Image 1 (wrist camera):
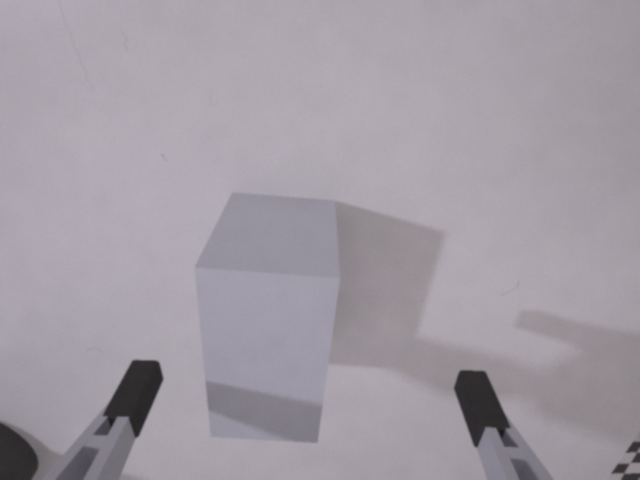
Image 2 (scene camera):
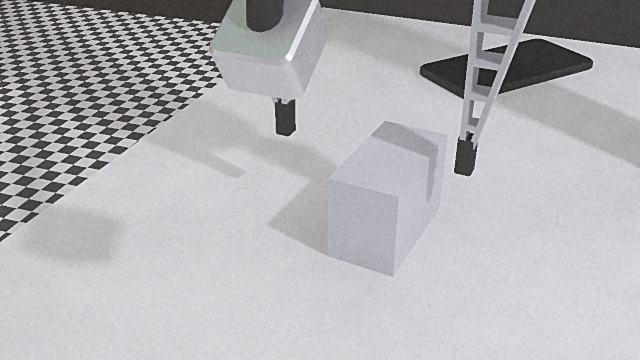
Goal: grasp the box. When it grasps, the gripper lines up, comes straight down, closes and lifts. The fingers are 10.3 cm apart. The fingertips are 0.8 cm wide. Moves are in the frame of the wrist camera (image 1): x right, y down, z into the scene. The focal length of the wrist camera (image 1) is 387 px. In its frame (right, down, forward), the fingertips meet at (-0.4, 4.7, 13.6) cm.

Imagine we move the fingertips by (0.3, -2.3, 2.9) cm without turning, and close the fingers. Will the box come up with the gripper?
Yes.
